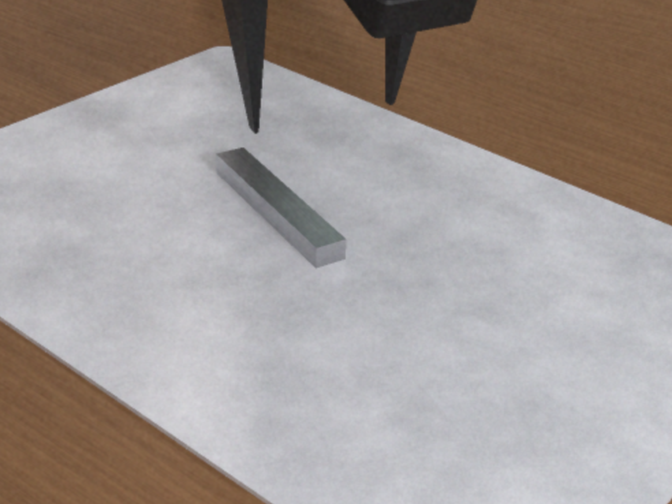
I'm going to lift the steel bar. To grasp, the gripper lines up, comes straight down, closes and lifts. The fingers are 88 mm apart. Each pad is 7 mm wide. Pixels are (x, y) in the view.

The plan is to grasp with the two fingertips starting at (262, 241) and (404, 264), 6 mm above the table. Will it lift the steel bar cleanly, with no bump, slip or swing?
No.
